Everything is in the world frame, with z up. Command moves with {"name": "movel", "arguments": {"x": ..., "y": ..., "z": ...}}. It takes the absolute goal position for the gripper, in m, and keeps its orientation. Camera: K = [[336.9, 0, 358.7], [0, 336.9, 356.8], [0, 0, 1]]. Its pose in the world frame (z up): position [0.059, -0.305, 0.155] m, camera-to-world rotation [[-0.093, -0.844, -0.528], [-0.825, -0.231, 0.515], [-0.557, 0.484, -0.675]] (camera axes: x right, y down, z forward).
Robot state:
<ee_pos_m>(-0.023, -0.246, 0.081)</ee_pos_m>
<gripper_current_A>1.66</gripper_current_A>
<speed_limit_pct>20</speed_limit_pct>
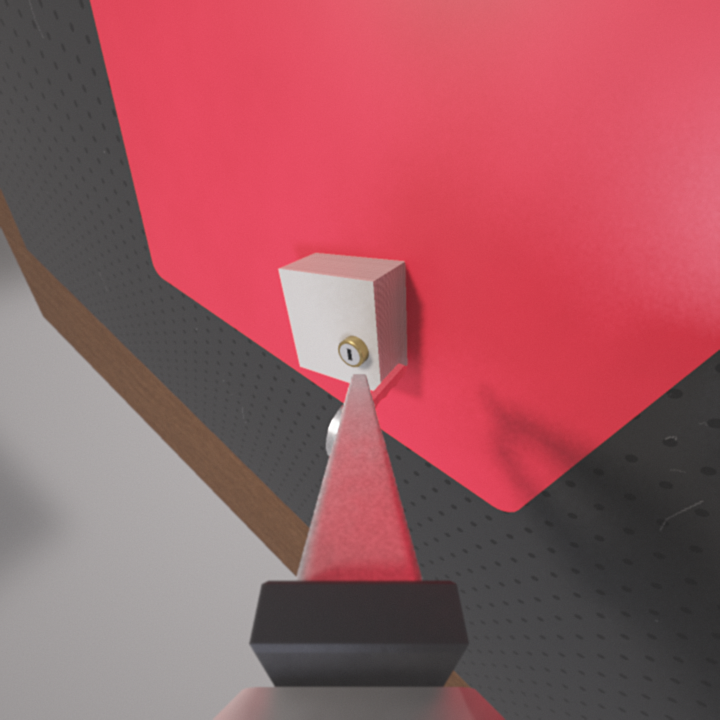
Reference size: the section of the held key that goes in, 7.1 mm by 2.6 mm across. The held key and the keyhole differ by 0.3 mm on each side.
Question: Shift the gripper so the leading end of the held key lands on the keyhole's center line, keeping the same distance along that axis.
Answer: {"name": "movel", "arguments": {"x": -0.037, "y": -0.203, "z": 0.081}}
